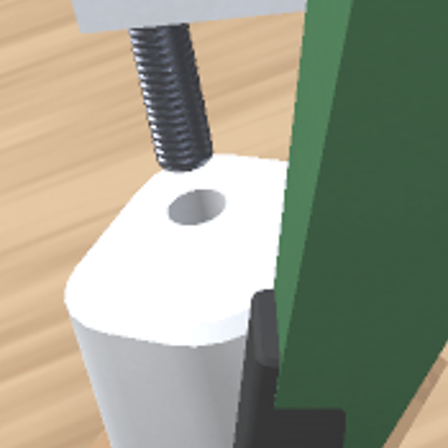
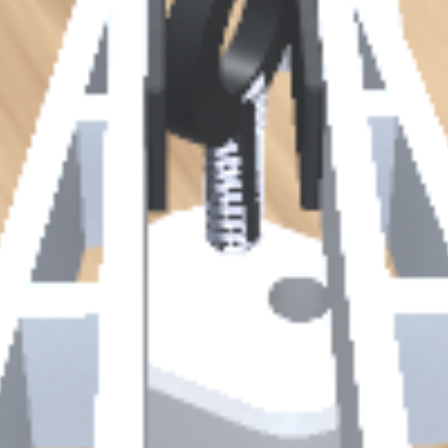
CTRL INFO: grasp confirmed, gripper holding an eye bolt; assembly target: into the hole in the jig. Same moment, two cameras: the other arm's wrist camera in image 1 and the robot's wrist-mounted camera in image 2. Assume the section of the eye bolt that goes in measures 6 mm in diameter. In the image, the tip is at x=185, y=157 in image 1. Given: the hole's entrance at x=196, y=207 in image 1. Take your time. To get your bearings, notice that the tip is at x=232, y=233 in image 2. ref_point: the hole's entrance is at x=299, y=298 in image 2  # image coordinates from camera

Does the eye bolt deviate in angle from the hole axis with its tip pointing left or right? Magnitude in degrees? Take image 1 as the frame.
1 deg left
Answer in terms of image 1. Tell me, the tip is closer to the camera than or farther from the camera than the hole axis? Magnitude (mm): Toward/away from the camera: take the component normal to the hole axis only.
7.0 mm closer
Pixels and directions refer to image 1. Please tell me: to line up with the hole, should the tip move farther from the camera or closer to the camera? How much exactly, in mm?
7.0 mm farther
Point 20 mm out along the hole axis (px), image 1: x=158, y=45
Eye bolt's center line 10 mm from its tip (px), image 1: x=167, y=70
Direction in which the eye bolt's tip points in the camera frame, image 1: [0.20, 0.70, 0.69]
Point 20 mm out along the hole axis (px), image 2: x=304, y=160
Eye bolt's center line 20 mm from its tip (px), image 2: x=234, y=87
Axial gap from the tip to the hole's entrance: 10.9 mm
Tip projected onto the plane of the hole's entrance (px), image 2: x=232, y=306
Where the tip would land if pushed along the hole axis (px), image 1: x=206, y=243
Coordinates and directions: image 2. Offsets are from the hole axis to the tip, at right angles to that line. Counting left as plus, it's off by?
6.9 mm
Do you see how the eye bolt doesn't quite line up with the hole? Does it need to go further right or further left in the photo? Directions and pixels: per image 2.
It needs to go further right.
